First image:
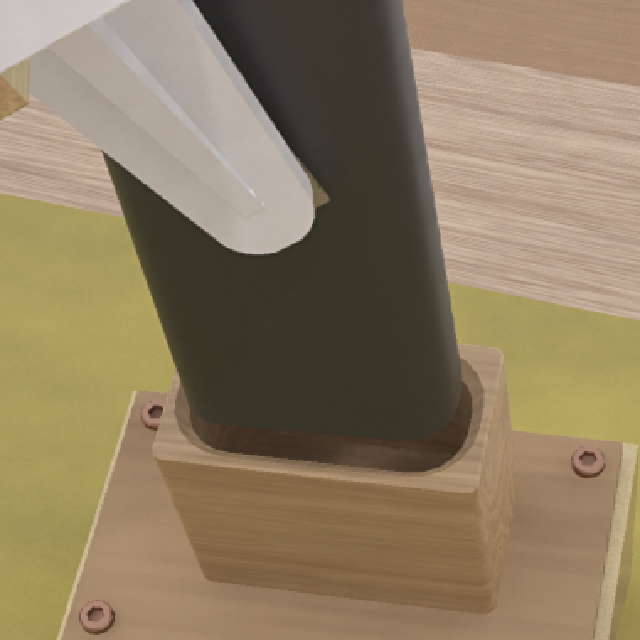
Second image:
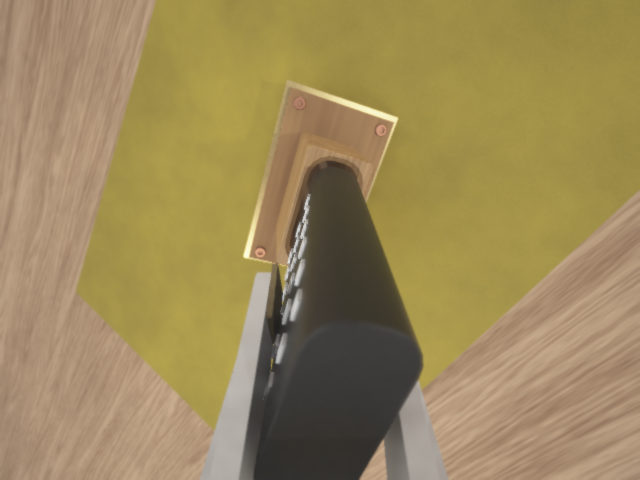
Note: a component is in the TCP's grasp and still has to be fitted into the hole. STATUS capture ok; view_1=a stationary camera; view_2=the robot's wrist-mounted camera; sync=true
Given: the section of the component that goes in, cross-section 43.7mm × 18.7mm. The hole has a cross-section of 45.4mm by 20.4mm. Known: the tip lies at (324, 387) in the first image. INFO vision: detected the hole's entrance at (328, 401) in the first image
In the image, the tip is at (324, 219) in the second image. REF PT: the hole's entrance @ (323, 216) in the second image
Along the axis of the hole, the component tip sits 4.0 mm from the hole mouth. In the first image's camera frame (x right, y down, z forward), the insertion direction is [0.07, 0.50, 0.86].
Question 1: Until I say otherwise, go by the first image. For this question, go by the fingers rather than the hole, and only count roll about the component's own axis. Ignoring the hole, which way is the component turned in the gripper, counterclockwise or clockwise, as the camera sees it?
It's turned clockwise in the gripper.
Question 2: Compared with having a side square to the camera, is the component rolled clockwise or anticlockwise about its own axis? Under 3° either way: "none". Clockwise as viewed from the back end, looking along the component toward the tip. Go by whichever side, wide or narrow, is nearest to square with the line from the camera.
Clockwise
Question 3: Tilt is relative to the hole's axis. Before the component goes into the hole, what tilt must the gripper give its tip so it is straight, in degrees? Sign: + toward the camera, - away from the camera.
-6°
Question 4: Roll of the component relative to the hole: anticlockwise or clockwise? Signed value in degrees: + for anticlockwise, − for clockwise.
0
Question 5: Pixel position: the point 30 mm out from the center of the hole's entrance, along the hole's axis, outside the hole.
(299, 288)
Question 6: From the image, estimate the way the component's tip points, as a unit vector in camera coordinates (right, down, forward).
[0.09, 0.59, 0.80]
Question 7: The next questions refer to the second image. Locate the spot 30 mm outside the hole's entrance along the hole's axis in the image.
(333, 246)
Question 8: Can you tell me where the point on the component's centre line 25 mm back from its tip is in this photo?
(324, 246)
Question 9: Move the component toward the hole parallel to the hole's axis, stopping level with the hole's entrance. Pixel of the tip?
(322, 216)
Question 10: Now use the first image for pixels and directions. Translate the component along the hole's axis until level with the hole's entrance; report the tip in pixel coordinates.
(327, 401)
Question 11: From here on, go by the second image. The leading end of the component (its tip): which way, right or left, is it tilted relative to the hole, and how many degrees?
Right, 6°
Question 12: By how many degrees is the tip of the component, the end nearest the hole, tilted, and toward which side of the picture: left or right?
6° to the right
